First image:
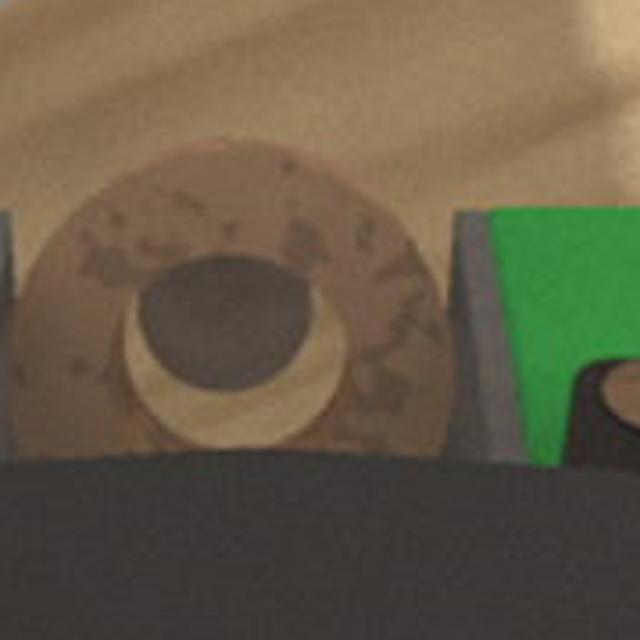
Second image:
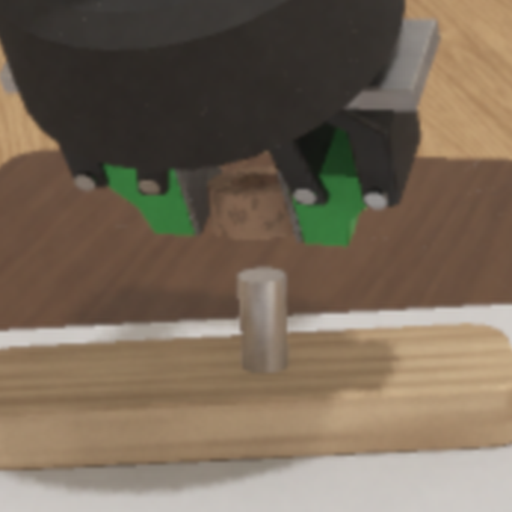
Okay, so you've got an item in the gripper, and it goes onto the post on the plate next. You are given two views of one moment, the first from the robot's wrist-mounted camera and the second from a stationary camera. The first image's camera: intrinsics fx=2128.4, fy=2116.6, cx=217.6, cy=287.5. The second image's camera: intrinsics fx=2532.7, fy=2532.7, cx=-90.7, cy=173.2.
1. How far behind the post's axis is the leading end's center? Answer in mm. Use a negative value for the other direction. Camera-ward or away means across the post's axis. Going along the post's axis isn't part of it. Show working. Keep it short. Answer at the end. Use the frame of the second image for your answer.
Leading end at [261, 225], post at [261, 275]
Gap along the axis ≈ 11.5 mm
Pushed straight on, it lands at [263, 275]
Its miss has a component of 0.6 px toward the viewer
Scale that way ≈ 1.42 px/mm
Offset = 0.6 / 1.42 = 0.4 mm
=> -0.4
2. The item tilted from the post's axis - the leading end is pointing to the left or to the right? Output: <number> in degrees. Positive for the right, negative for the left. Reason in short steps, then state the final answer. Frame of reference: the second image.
Leading end at [261, 225]
10 mm back along its center line: [257, 181]
If it were straight, that would be at [259, 181]
The difference has a component of 1.8 px to the left
At about 4.66 px/mm, that's 1.8 / 4.66 = 0.4 mm
Its tail end leans asin(0.4 / 10) = 2° that way, so its leading end points to the right
=> +2
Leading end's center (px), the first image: [235, 341]
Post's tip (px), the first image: [224, 307]
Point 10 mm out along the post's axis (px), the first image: [225, 332]
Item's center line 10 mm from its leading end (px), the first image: [229, 373]
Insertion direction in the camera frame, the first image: [0.00, -0.12, 0.99]
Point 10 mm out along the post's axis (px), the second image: [259, 231]
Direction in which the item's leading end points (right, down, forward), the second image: [0.11, 0.96, 0.25]
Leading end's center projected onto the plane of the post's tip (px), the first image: [233, 311]
